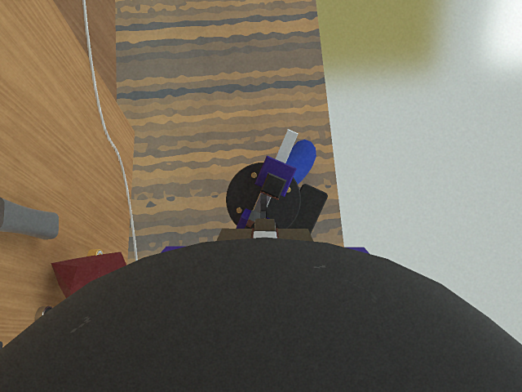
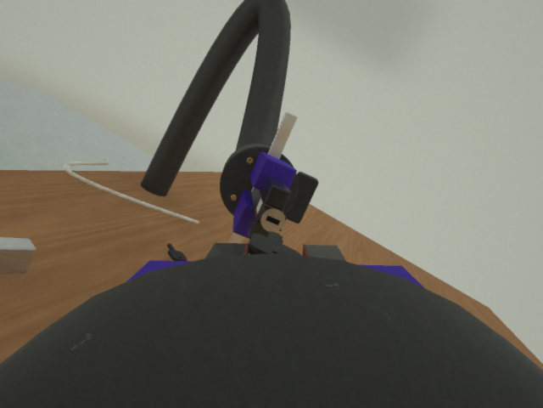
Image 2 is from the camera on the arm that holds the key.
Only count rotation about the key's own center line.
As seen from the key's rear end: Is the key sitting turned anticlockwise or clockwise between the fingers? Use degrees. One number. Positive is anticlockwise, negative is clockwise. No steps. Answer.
-23
